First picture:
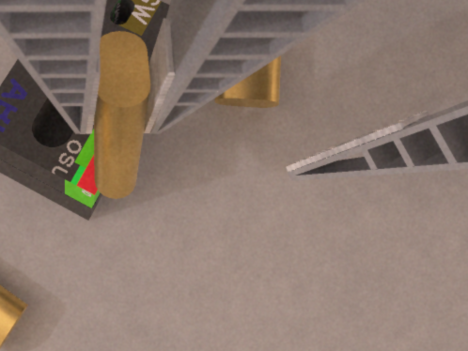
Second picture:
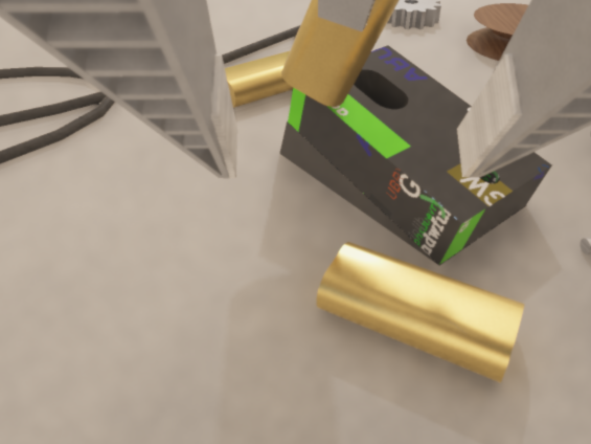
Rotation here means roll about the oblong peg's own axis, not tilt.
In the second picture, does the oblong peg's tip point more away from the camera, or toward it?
Away
